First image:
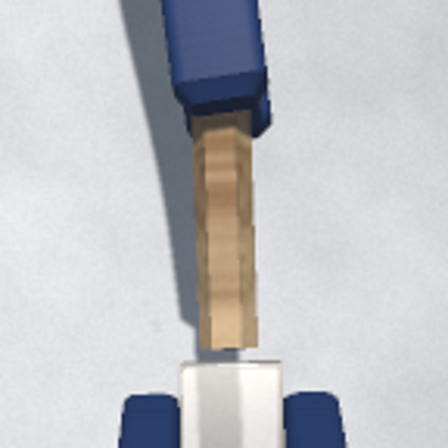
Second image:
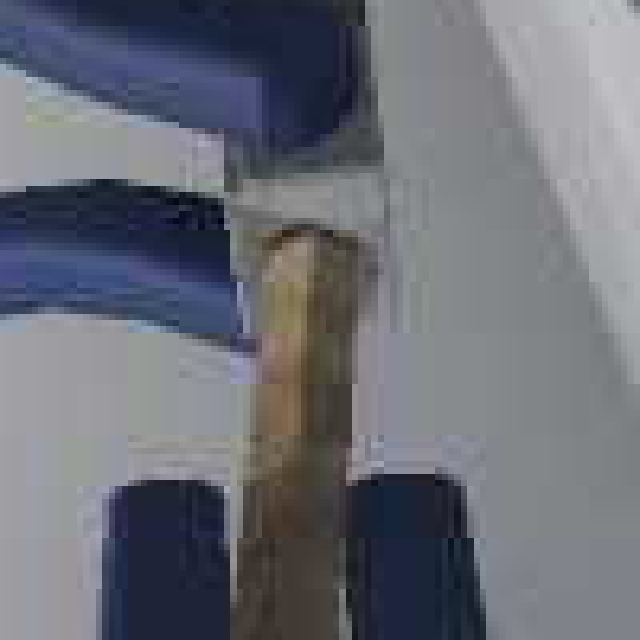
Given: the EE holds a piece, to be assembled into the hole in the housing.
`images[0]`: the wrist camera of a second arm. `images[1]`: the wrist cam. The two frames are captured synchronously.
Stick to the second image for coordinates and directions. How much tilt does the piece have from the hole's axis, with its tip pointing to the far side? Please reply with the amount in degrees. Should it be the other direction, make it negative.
+1
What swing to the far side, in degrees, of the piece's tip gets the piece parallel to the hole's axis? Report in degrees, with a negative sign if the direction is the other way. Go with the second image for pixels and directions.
-1
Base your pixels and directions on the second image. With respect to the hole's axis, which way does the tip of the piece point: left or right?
Right
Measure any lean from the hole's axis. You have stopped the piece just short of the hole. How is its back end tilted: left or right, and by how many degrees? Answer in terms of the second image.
Left, 5°
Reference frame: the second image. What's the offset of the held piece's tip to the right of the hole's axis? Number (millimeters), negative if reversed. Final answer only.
0
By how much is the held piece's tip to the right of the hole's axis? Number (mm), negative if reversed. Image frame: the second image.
0
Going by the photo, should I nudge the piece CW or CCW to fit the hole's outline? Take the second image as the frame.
Nudge it 6° CCW.
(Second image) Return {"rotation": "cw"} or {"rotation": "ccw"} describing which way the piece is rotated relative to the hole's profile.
{"rotation": "cw"}
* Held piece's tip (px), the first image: (229, 348)
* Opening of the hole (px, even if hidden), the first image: (230, 364)
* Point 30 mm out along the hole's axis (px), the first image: (227, 135)
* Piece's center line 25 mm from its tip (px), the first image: (222, 153)
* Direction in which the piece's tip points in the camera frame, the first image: [0.04, 1.00, 0.06]
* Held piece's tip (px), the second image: (313, 275)
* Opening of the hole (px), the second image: (313, 261)
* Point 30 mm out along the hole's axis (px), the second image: (331, 524)
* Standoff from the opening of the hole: 2 mm
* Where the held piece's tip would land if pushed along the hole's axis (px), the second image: (312, 259)
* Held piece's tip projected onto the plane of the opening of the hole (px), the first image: (229, 364)
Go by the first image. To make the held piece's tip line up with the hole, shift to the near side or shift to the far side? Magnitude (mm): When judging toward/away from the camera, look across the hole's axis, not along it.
0 mm
